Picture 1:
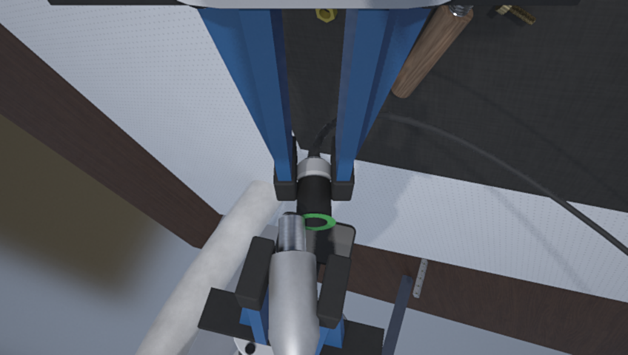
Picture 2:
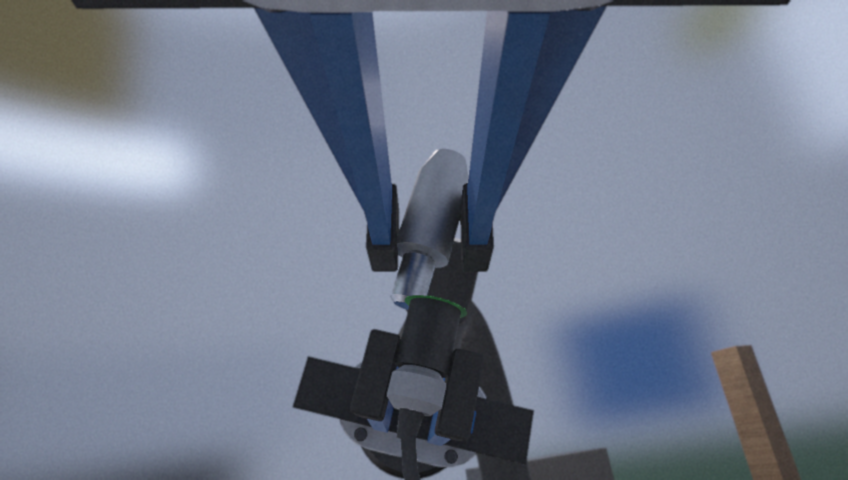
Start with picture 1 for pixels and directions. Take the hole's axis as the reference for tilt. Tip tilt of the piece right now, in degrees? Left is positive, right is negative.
+3°
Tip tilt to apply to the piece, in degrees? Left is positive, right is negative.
-3°
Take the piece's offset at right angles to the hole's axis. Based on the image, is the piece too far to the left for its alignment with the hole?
Yes
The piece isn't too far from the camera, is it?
No, it isn't.
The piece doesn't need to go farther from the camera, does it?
Yes, it does.
